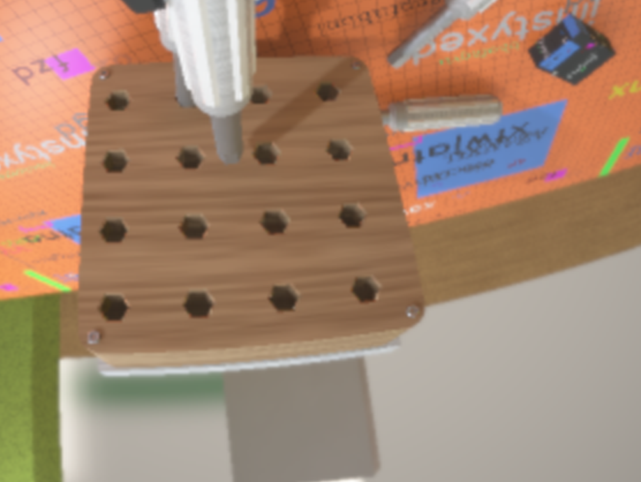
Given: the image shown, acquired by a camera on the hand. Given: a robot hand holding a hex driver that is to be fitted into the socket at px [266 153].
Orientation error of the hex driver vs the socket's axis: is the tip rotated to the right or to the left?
right
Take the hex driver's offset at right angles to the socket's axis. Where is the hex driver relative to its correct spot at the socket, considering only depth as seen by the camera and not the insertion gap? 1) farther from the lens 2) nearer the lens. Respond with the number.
2
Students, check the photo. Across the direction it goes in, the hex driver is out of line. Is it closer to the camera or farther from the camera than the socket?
Closer
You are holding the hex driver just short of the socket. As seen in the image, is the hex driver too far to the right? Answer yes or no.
No
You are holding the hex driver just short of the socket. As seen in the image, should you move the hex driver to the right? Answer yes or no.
Yes
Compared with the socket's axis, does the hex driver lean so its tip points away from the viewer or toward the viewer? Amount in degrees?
8.0° away
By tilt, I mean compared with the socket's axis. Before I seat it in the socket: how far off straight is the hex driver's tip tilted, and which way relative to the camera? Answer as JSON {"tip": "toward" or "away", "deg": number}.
{"tip": "away", "deg": 8.0}
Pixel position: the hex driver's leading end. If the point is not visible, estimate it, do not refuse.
(230, 153)
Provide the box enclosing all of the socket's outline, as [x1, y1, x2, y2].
[254, 143, 279, 163]
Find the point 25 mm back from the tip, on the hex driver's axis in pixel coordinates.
(226, 123)
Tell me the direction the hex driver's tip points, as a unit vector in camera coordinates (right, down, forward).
[0.00, 0.41, 0.91]
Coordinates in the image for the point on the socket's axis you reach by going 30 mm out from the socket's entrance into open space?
(274, 107)
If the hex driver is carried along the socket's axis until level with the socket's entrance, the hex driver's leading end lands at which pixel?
(230, 164)
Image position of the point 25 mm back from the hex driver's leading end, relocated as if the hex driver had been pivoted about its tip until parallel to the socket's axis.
(232, 114)
